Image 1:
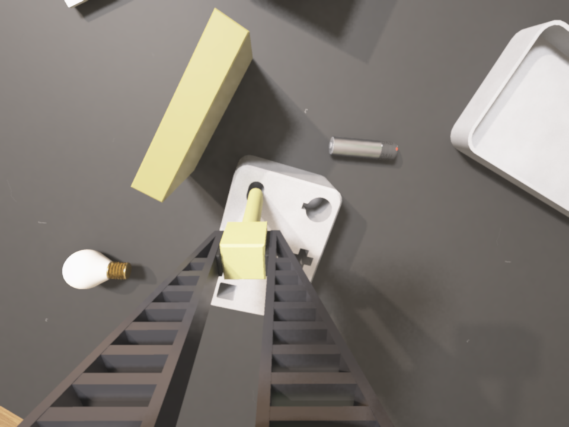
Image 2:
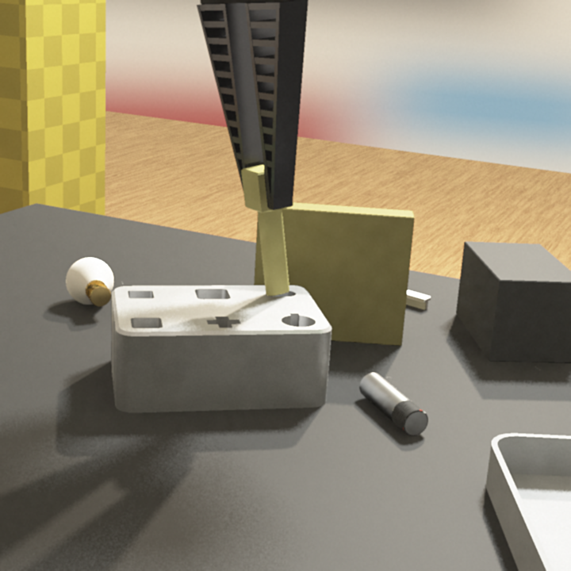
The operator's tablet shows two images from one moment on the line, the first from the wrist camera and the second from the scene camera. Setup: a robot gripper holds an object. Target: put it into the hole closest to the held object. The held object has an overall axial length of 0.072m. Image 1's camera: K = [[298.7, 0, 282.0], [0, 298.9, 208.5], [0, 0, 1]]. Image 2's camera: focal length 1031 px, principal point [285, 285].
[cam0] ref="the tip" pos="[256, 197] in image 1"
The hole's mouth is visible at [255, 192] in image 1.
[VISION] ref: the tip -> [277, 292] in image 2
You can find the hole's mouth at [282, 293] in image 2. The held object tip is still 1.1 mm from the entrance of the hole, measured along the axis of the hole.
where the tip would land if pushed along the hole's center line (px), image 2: [277, 294]
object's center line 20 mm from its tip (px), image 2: [274, 258]
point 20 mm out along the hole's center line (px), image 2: [284, 259]
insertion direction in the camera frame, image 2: [-0.06, 0.95, 0.31]
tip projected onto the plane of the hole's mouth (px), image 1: [256, 197]
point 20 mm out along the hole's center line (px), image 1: [255, 202]
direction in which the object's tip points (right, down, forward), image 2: [0.09, 0.95, 0.30]
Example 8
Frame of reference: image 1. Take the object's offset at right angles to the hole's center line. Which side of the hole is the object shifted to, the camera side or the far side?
The far side, 3.1 mm.
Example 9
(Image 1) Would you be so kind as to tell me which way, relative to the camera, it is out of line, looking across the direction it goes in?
Away from the camera
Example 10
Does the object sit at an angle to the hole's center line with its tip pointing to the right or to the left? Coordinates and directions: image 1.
right
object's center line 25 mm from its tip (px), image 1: [252, 215]
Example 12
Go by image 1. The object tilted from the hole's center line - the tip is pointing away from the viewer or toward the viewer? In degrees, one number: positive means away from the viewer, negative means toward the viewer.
-8
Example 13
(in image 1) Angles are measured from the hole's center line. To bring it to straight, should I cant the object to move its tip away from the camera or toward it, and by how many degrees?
Tip away from the camera, 8°
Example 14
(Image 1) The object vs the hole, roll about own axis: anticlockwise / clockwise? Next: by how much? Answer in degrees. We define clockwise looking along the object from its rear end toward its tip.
18° anticlockwise
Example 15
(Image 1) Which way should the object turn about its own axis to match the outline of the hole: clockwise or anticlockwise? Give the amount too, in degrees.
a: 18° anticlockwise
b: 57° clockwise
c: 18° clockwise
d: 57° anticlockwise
c
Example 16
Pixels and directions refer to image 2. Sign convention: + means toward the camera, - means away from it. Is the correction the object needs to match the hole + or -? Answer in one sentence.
The correction is -.
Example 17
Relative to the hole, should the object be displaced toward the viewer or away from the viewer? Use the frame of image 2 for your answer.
Away from the viewer
